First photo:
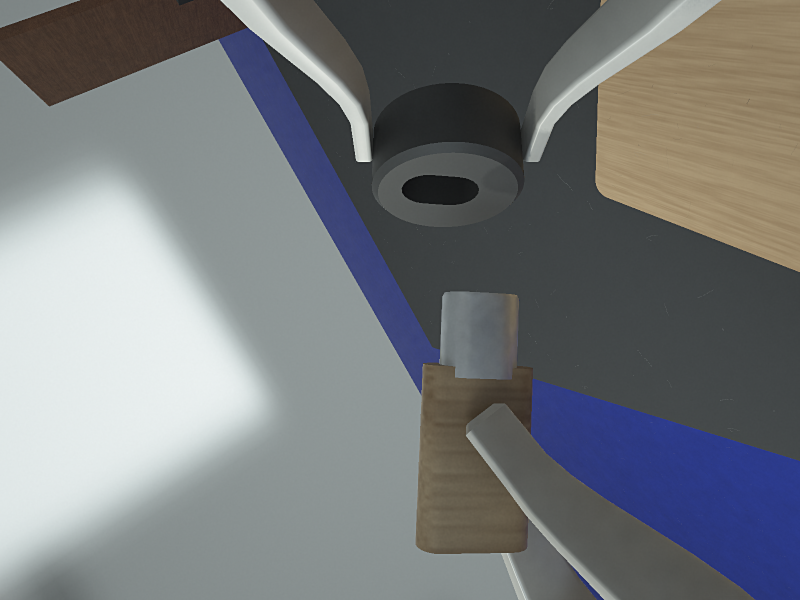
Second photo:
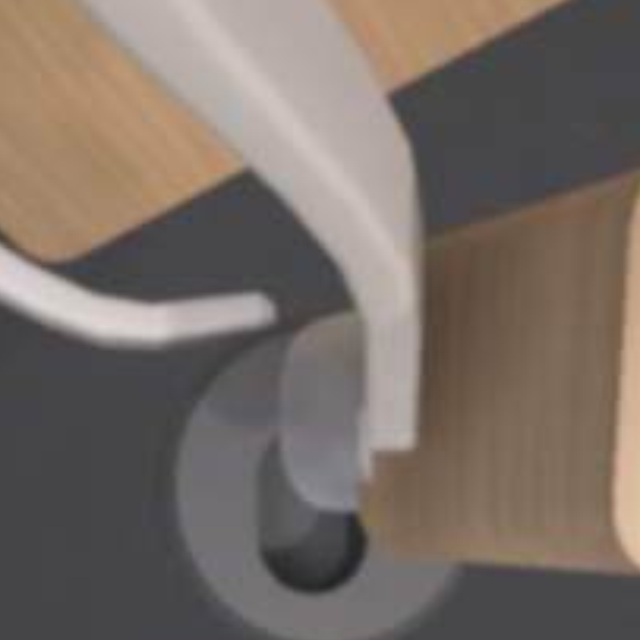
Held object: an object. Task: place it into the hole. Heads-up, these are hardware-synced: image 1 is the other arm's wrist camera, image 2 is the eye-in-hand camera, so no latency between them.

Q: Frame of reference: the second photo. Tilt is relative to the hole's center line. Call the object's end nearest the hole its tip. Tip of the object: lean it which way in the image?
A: Right

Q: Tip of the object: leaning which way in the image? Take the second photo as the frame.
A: Left

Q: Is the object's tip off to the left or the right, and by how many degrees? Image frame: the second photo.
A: The left, 15°

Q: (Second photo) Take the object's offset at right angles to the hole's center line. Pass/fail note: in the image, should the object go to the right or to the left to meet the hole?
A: To the right

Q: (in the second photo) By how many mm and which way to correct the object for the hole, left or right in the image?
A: 2.0 mm right

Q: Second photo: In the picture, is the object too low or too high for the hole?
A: It's too high in the picture.
